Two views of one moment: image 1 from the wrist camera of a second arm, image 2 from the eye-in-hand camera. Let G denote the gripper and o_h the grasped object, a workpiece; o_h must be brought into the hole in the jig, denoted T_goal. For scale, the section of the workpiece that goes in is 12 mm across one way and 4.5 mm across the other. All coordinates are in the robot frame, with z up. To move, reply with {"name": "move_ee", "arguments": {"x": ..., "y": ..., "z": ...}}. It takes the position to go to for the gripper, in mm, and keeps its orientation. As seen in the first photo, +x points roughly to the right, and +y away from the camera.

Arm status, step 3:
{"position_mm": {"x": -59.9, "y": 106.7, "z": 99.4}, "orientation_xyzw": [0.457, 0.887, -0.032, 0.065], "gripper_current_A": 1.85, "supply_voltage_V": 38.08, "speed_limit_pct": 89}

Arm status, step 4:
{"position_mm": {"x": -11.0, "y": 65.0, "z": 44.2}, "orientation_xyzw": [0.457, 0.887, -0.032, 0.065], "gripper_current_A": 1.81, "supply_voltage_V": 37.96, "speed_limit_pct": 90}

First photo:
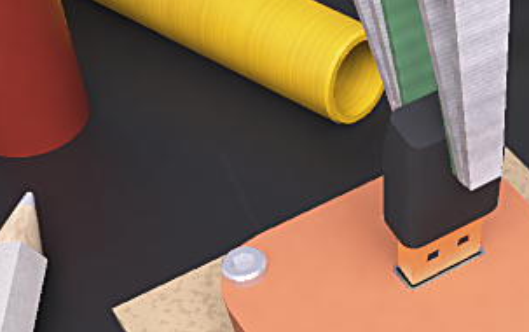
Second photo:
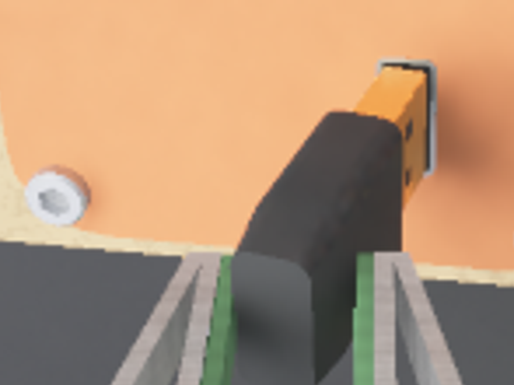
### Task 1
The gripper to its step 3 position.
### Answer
{"name": "move_ee", "arguments": {"x": -59.9, "y": 106.7, "z": 99.4}}

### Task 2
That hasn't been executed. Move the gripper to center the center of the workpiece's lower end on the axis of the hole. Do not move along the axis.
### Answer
{"name": "move_ee", "arguments": {"x": -11.0, "y": 65.0, "z": 44.2}}

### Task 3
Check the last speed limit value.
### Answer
90%

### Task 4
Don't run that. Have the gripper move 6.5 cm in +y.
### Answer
{"name": "move_ee", "arguments": {"x": -11.0, "y": 130.0, "z": 44.2}}
